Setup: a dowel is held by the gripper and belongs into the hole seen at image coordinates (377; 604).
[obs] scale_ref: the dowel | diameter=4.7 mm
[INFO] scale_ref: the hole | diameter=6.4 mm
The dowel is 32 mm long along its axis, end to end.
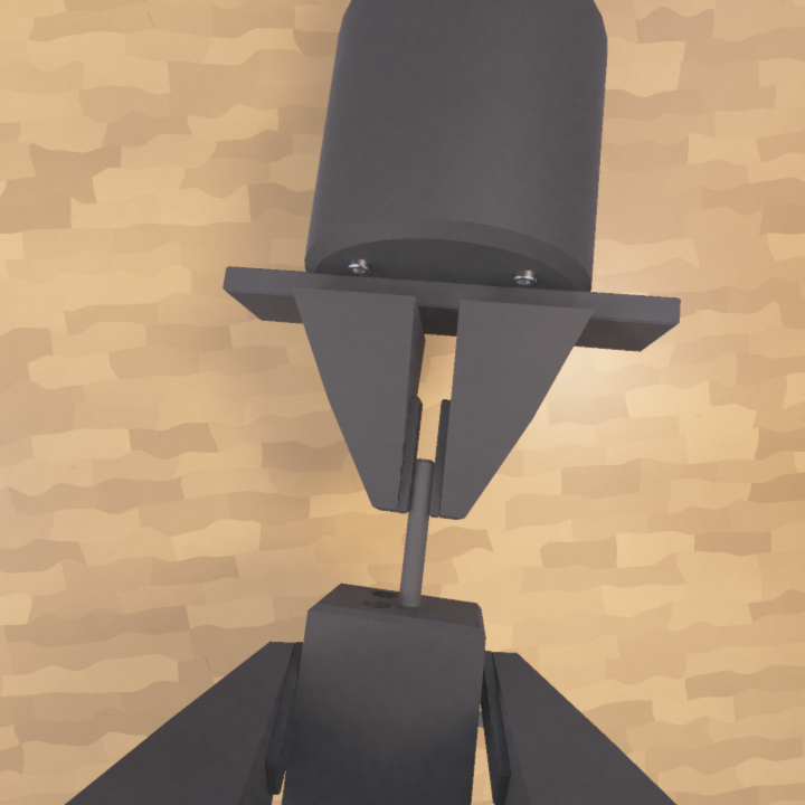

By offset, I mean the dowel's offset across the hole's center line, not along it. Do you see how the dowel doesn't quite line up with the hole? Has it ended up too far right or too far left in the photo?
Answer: It's ended up too far right.
